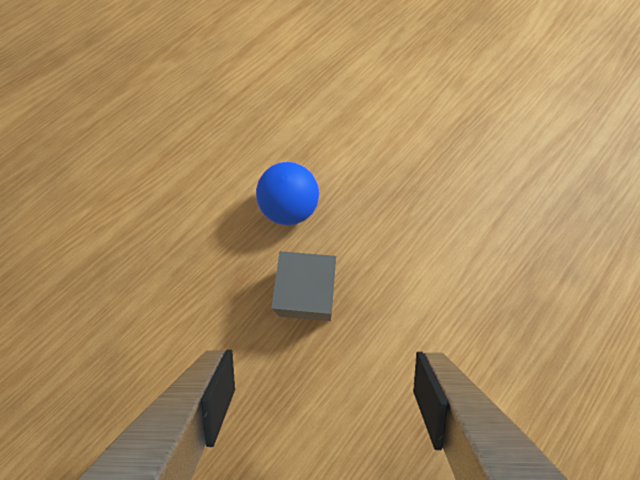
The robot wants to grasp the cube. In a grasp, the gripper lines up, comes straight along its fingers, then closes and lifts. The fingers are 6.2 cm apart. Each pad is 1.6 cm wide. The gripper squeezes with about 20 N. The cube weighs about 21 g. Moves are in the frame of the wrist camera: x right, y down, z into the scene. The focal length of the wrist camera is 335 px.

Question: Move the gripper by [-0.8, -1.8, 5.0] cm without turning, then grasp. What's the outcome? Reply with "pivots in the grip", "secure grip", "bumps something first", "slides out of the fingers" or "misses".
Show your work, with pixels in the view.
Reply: Open fingertips: [243, 295] and [369, 295]
Their height above the table: 2.4 cm
Way in: clear.
The fingers overlap it by 1.0 cm from their tips.
Width at the pads: 2.9 cm
Once gripped, the pads press on it head-on.
Weight: about 21 g
Center of mass: [306, 287]
The pads can hold that.
Answer: secure grip

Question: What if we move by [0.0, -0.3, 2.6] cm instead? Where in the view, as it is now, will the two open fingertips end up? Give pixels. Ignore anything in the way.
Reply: [249, 338] and [397, 339]

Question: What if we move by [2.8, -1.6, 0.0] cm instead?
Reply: [314, 322] and [494, 323]

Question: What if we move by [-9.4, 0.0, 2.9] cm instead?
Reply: [33, 343] and [176, 344]
